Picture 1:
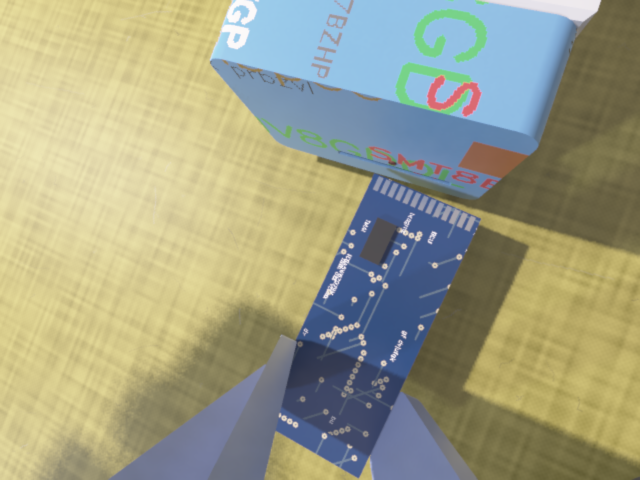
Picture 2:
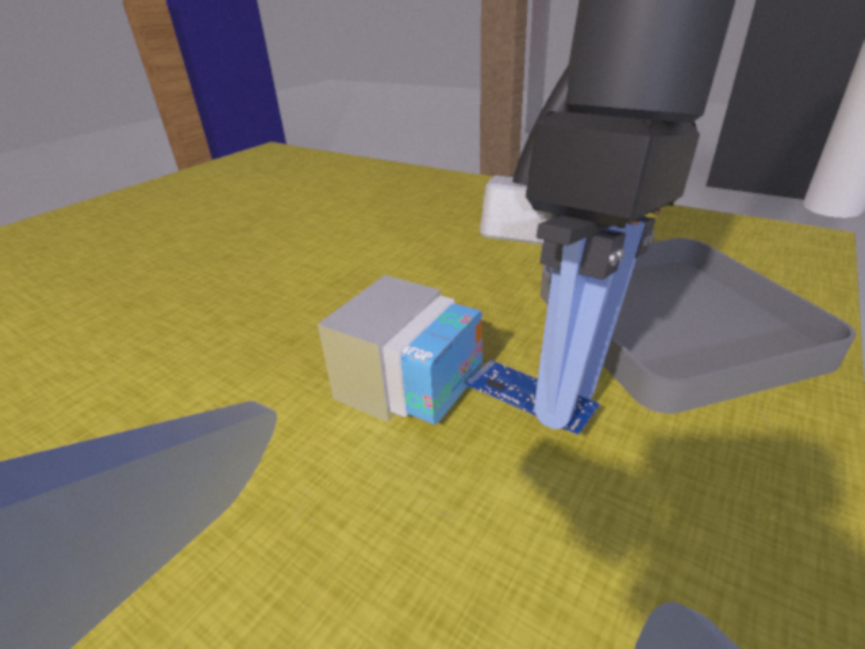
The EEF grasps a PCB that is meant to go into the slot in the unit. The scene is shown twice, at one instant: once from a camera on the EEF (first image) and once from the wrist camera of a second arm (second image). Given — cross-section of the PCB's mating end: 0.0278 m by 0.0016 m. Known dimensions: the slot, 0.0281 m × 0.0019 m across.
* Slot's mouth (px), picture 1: (392, 167)
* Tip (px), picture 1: (426, 195)
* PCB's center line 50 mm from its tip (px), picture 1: (339, 378)
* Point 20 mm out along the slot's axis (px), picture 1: (366, 243)
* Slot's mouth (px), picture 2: (464, 377)
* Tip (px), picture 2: (478, 371)
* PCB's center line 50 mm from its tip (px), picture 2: (556, 404)
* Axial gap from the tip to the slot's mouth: 4.0 mm
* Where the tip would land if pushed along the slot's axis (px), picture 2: (472, 369)
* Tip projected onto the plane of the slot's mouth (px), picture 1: (431, 180)

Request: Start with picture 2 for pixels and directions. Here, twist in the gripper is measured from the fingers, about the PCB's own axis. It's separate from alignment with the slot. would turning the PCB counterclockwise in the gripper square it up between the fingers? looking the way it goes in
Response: no

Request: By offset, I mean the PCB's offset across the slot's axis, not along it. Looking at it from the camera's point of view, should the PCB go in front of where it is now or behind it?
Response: front

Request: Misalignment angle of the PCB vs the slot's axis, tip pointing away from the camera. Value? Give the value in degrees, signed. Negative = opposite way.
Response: +4

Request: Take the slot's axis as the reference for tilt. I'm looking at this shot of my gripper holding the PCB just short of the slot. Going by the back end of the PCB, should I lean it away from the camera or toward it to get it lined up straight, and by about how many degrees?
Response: Away from the camera, 4°

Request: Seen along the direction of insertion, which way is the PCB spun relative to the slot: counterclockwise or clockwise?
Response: It's spun clockwise.

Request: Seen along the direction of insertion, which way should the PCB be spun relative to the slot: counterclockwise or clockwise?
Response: It should be spun counterclockwise.

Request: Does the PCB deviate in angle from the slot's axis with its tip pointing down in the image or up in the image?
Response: Up

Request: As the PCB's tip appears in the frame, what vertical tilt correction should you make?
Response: Tip tilted down

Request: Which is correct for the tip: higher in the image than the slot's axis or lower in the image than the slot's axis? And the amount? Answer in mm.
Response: Higher, 5.7 mm
